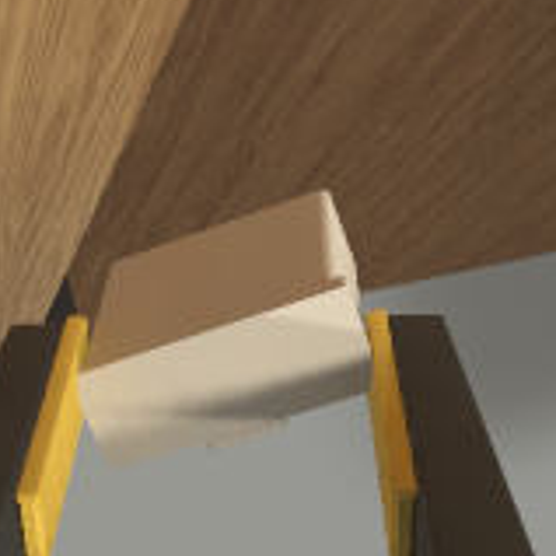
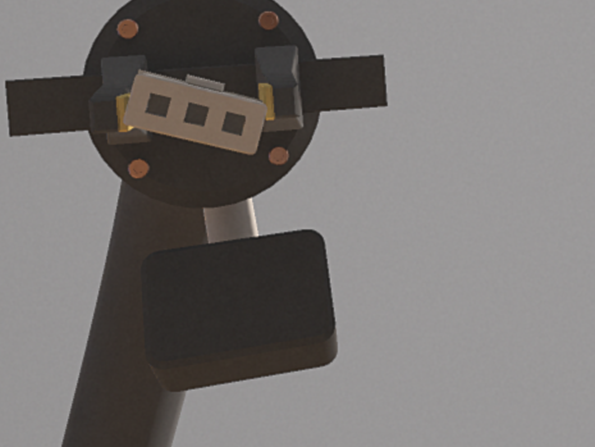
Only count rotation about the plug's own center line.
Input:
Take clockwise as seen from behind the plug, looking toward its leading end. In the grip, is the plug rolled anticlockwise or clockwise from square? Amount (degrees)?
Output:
19° anticlockwise
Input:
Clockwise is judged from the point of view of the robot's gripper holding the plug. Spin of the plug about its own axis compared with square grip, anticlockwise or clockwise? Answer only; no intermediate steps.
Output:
anticlockwise
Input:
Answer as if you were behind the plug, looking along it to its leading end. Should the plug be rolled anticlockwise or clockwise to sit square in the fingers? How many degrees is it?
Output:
19° clockwise
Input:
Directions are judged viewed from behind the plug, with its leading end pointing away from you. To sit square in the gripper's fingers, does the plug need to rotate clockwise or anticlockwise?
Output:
clockwise
